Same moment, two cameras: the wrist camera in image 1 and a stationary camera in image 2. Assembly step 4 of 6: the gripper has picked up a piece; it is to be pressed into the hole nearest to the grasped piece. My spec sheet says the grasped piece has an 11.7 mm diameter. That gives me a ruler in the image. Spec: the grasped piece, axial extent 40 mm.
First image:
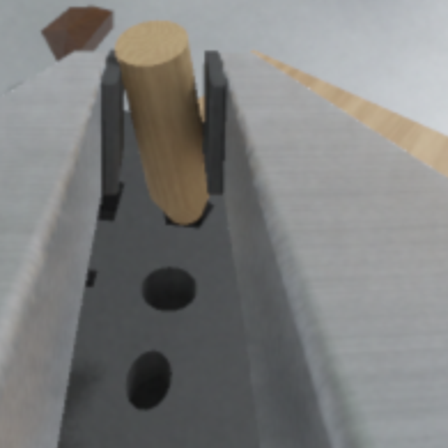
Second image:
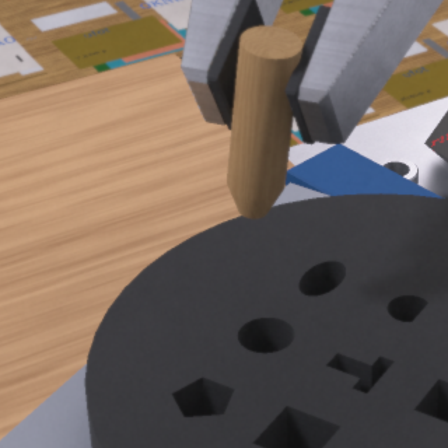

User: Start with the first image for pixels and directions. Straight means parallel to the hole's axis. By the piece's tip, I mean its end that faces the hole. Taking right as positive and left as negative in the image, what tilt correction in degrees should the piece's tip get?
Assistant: -7°
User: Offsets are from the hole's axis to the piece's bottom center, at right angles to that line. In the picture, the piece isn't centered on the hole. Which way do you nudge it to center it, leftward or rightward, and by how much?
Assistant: Leftward, 4 mm
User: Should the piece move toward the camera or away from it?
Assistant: away
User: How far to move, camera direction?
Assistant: 3 mm away from the camera.
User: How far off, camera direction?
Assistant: 3 mm too close to the camera.
